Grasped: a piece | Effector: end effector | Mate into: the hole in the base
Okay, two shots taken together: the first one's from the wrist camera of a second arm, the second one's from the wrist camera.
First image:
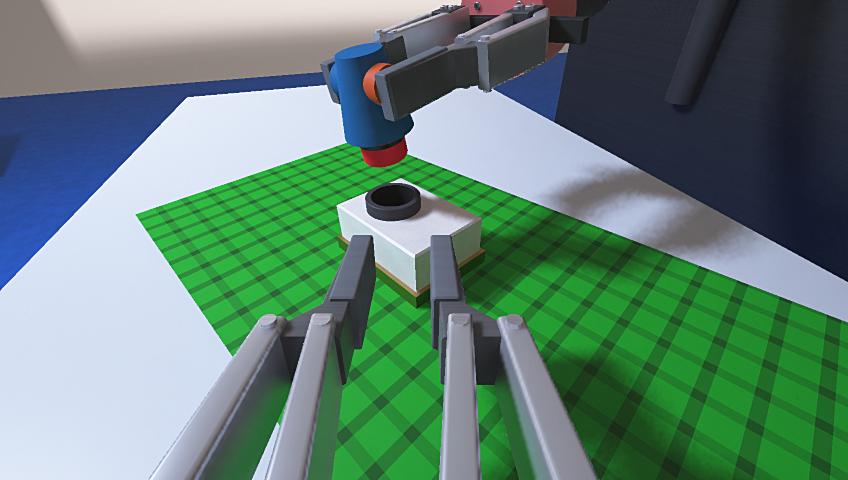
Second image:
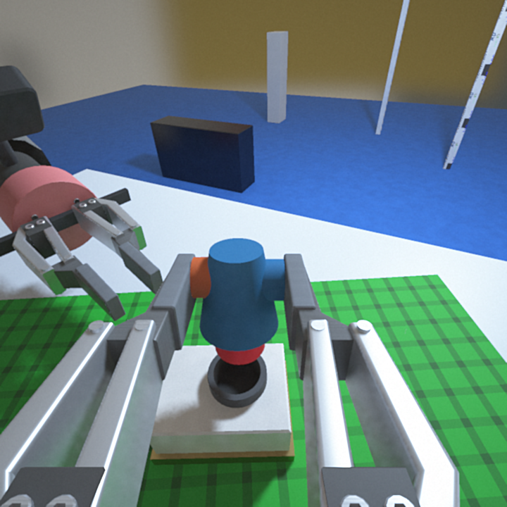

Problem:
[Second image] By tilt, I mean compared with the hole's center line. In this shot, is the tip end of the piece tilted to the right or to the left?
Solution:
It's tilted to the left.

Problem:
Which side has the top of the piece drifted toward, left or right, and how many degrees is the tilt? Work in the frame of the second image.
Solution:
Right, 3°

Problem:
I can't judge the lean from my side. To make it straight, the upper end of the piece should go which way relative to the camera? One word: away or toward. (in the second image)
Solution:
toward

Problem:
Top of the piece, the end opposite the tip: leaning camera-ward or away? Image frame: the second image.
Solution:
Away
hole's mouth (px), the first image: (392, 195)
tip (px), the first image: (386, 156)
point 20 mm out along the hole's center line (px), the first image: (390, 166)
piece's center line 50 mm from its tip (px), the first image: (363, 69)
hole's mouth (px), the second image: (237, 371)
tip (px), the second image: (240, 345)
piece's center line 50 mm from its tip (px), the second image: (237, 267)
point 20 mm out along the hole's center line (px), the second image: (234, 351)
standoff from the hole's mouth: 26 mm
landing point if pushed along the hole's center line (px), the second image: (242, 371)
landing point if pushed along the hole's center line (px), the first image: (389, 193)

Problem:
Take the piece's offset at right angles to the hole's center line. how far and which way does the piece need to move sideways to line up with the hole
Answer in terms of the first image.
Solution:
2 mm right

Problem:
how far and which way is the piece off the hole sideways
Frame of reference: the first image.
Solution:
2 mm left
